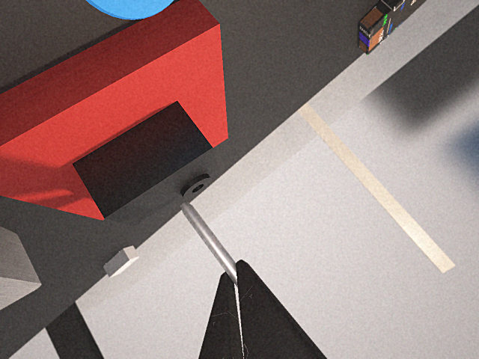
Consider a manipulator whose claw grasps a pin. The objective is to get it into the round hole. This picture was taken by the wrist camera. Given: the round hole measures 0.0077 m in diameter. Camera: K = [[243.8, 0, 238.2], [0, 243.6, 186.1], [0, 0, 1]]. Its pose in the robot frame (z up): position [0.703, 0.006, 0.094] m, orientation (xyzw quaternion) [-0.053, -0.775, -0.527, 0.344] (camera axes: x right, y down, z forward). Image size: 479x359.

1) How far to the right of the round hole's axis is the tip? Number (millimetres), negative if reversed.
-11.3
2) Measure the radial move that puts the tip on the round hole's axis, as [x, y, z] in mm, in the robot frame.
[-10.5, -4.4, 0.0]
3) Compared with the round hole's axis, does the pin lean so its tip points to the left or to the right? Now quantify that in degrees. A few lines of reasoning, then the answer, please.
Tip at (183, 204)
30 mm back along its center line: (216, 247)
If it were straight, that would be at (214, 248)
The difference has a component of 2.2 px to the right
At about 1.92 px/mm, that's 2.2 / 1.92 = 1.1 mm
Its back end leans asin(1.1 / 30) = 2° that way, so its tip points to the left
Answer: 2° left
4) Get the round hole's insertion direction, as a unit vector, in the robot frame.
[0.00, 0.00, -1.00]
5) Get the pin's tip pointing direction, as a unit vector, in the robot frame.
[0.03, 0.03, -1.00]
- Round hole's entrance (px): (197, 188)
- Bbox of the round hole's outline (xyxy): [192, 184, 203, 192]
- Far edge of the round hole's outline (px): (198, 190)
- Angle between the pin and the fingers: 52°
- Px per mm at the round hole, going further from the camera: 0.5
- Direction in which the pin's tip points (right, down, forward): [-0.62, -0.75, 0.22]
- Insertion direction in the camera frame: [-0.59, -0.78, 0.21]
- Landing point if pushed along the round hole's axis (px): (181, 200)
